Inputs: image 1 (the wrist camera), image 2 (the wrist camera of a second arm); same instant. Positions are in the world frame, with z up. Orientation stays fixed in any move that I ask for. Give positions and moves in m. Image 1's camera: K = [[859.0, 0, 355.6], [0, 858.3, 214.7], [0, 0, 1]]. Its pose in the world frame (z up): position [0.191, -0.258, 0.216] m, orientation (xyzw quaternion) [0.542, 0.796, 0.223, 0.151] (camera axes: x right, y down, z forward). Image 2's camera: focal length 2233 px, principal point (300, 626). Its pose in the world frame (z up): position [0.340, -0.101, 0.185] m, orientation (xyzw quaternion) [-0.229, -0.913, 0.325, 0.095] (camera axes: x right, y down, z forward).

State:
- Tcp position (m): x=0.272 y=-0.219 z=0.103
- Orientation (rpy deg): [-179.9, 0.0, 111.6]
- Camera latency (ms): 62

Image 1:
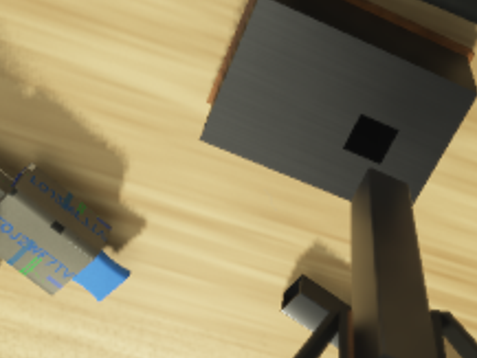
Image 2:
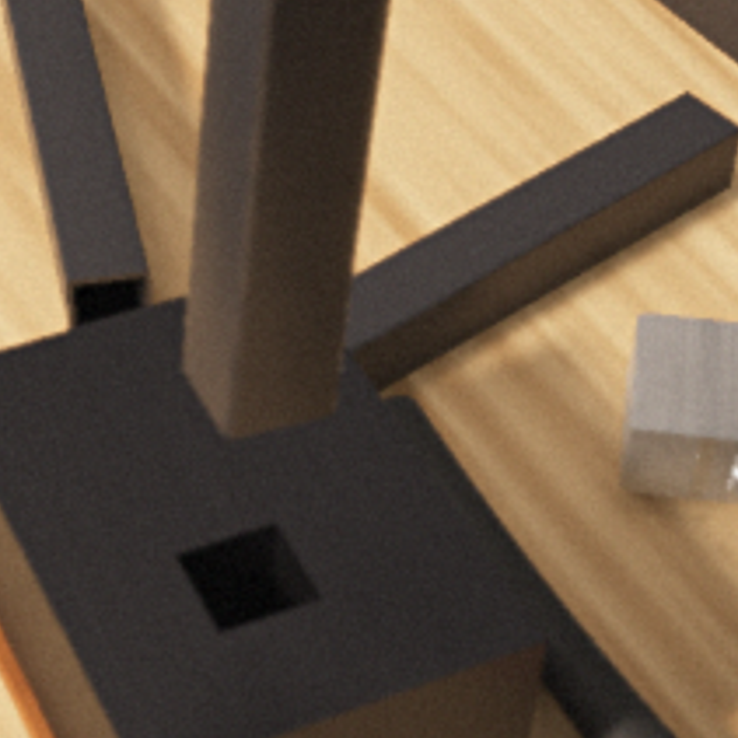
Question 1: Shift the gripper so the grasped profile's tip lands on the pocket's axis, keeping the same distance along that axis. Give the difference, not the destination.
x=0.000 y=-0.002 z=0.000
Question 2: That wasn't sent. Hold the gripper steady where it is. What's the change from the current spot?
x=0.000 y=0.000 z=0.000
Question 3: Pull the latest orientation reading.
[-179.9, 0.0, 111.6]
